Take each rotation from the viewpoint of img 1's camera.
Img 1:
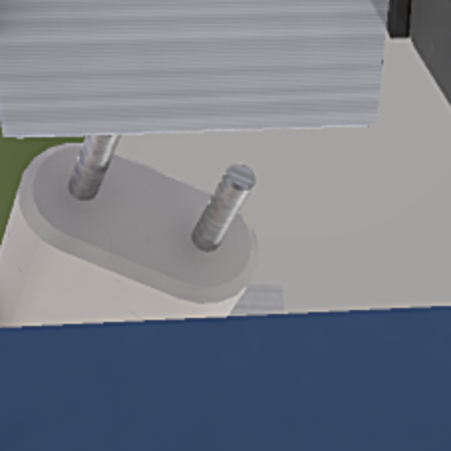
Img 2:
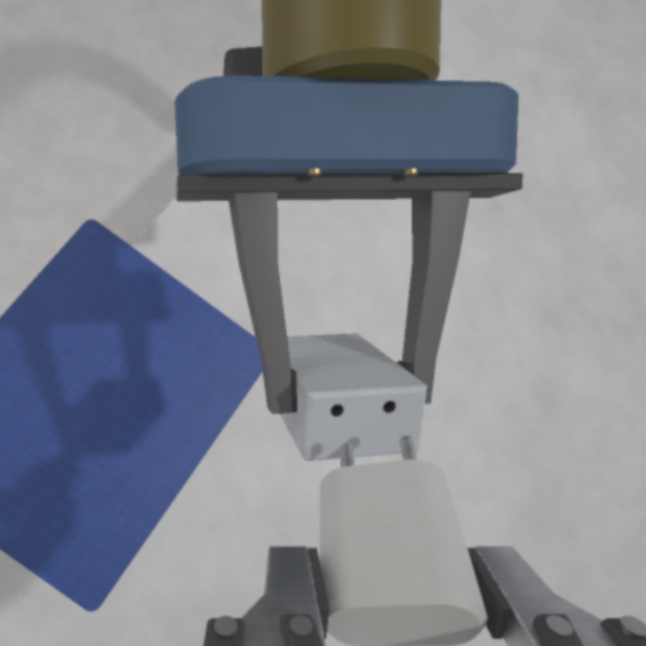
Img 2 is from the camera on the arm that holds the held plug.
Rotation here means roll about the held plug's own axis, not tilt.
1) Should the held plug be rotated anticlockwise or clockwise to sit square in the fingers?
anticlockwise
